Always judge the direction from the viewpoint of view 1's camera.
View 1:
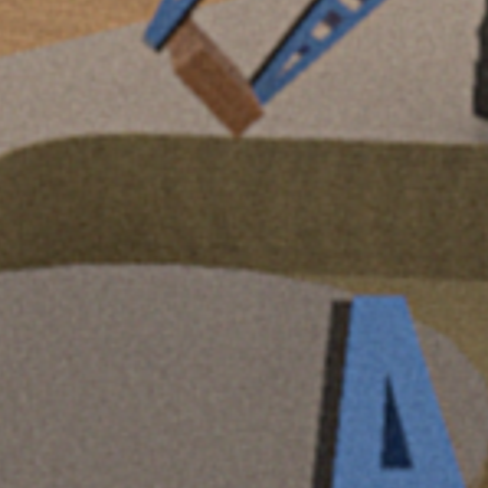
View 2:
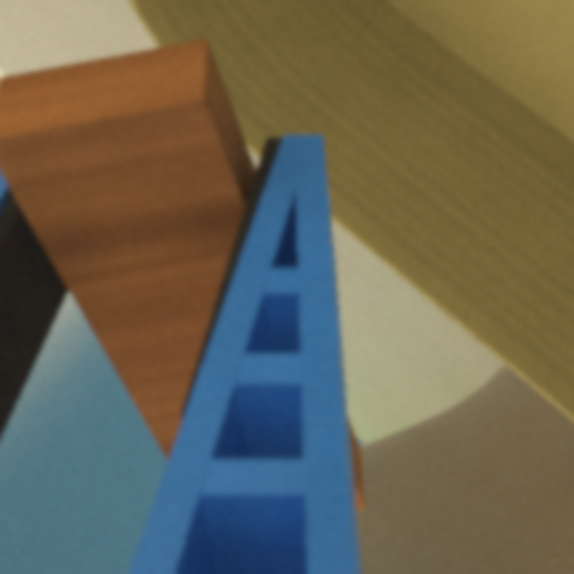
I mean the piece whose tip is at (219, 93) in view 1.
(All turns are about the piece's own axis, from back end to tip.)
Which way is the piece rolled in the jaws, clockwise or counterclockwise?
clockwise
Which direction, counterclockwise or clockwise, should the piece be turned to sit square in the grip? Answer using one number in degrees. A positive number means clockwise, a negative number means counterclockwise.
-9.4
